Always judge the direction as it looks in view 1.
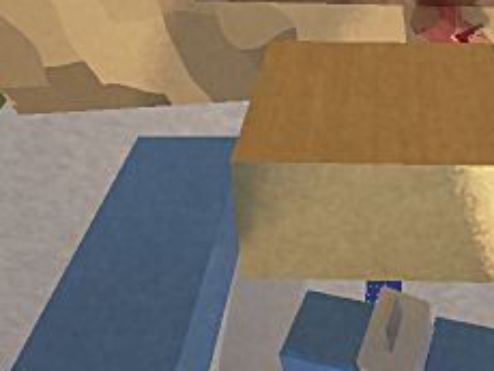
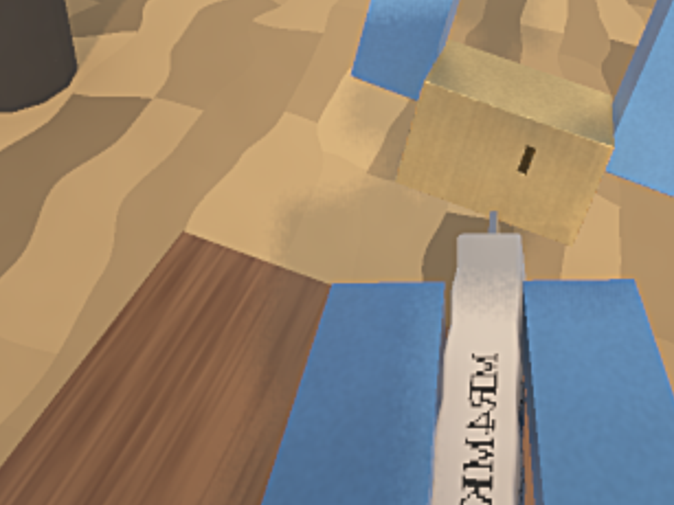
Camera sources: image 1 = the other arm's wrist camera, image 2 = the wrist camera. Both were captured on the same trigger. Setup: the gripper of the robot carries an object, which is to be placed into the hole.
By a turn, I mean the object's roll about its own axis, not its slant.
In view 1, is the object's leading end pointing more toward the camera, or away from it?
Toward
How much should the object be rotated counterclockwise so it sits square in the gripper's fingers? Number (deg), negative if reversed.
6
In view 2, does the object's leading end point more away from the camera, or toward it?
Away
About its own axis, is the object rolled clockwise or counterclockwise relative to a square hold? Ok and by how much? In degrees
6° clockwise
